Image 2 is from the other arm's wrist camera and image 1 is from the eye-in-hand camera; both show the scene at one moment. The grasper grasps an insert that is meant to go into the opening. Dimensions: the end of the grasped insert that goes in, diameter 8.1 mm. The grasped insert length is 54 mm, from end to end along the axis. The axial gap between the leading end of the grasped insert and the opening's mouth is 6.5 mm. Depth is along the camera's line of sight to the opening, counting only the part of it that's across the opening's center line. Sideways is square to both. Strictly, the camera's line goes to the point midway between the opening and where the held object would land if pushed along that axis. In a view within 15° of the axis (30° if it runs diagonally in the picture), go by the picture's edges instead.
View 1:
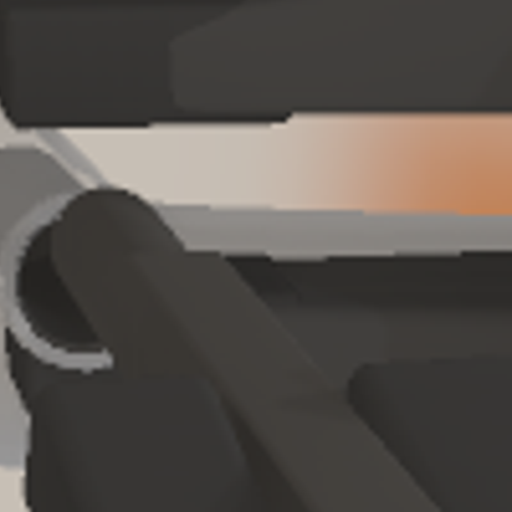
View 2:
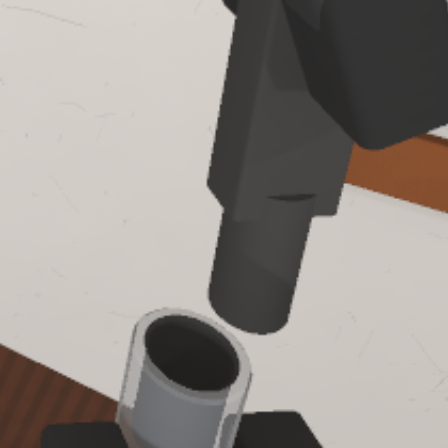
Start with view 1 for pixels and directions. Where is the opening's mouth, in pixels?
(84, 282)
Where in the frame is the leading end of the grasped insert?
(107, 243)
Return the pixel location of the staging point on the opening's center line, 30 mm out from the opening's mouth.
(262, 497)
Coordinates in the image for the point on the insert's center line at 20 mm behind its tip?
(205, 378)
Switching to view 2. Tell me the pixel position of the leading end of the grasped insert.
(246, 306)
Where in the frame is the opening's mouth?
(191, 351)
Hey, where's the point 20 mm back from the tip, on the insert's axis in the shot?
(277, 160)
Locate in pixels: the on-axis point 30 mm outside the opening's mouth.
(240, 146)
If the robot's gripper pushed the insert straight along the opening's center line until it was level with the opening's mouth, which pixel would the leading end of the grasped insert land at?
(235, 346)
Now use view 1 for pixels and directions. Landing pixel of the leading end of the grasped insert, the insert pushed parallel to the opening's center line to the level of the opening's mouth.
(75, 208)
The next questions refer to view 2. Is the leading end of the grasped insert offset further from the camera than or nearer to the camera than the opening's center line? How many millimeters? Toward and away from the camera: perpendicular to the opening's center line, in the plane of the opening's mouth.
3.4 mm further
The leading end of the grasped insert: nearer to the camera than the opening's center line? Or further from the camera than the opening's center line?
Further
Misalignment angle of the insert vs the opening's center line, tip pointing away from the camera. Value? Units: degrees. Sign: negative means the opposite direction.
-3.0
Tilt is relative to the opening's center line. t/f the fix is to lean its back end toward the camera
true
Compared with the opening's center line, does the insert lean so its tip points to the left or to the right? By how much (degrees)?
2.2° right
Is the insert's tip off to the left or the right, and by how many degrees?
The right, 2.2°
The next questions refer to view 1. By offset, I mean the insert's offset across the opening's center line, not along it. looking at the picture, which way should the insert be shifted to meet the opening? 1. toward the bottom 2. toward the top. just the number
1
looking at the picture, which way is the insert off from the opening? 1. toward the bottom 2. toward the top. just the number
2
